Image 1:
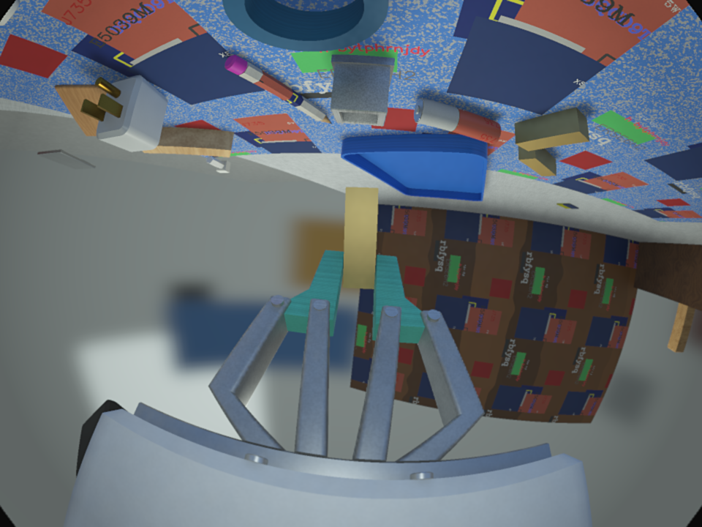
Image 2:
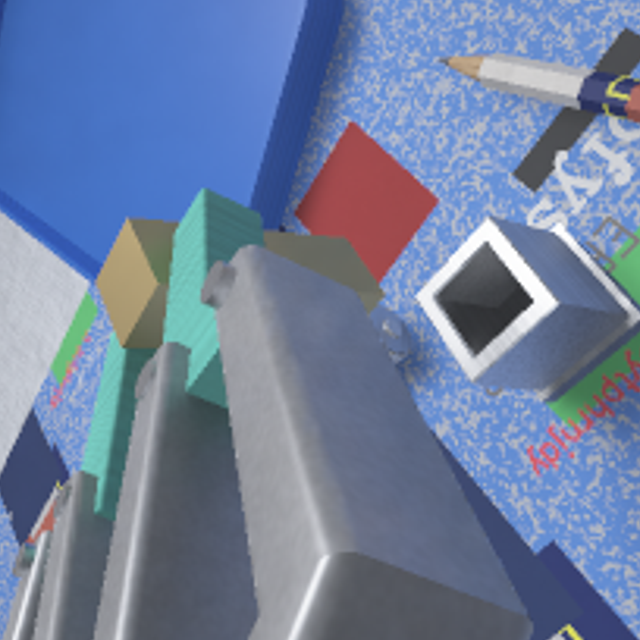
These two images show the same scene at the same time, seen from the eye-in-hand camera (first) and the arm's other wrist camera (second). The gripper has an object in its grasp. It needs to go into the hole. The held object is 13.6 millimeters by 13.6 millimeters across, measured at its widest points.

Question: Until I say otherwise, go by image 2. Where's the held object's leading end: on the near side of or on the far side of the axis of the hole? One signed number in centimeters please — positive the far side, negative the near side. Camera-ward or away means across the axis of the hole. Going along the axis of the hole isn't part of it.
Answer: +0.22

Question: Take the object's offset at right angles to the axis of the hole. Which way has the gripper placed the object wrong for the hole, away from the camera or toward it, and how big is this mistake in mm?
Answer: Away from the camera, 2.2 mm.

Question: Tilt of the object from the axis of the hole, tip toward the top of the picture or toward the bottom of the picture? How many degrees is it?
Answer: up, 5 degrees

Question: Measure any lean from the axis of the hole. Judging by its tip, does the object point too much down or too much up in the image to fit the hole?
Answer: up

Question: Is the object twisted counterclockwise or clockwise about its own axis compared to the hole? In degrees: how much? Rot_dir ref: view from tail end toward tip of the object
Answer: 0 degrees
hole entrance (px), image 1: (359, 118)
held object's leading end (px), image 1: (362, 188)
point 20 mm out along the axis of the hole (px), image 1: (355, 161)
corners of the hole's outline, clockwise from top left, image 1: (340, 112), (377, 114), (376, 123), (343, 121)
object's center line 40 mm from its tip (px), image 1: (359, 277)
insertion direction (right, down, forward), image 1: [0.08, -0.96, -0.27]
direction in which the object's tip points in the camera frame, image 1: [0.03, -0.98, -0.20]
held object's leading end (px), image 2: (343, 293)
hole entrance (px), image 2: (479, 299)
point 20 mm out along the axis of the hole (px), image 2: (406, 285)
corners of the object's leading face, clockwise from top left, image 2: (346, 237), (385, 294), (341, 348), (306, 291)
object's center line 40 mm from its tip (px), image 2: (144, 283)
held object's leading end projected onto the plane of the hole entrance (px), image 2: (467, 313)
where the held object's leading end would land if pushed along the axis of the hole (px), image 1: (368, 118)
